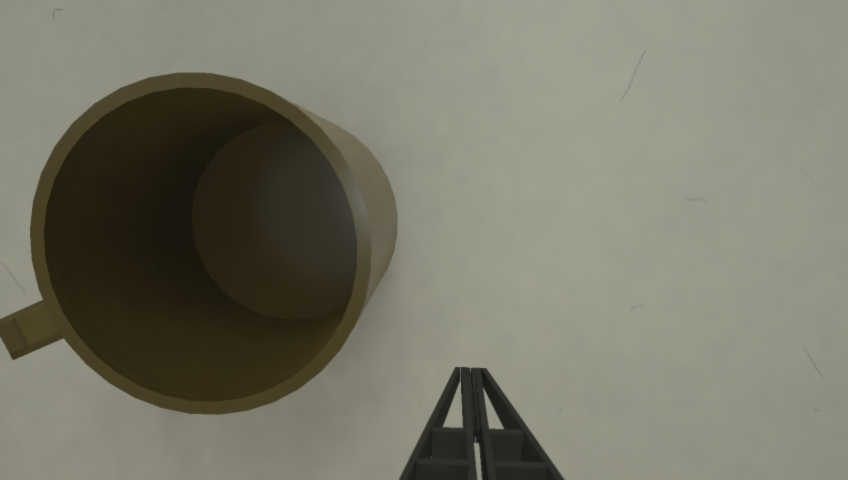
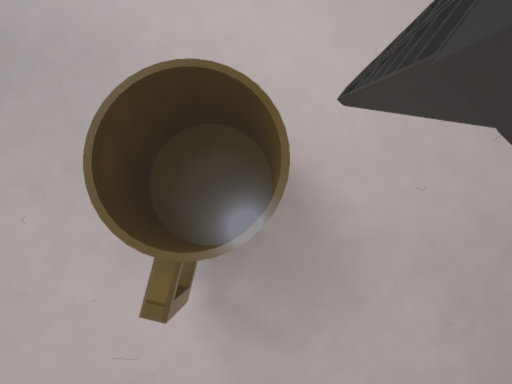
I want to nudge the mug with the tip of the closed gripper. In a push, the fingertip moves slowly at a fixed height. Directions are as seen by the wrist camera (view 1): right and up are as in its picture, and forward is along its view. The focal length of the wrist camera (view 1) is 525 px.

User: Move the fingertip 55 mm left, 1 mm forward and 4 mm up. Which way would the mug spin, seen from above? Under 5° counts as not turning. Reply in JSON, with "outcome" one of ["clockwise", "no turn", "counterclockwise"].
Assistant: {"outcome": "clockwise"}

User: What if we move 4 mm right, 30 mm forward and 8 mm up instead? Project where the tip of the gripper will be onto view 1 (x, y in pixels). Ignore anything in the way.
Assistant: (474, 328)

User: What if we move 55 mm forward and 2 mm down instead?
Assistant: (457, 342)

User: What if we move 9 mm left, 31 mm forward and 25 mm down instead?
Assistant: (435, 424)

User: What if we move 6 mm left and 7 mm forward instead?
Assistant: (448, 368)
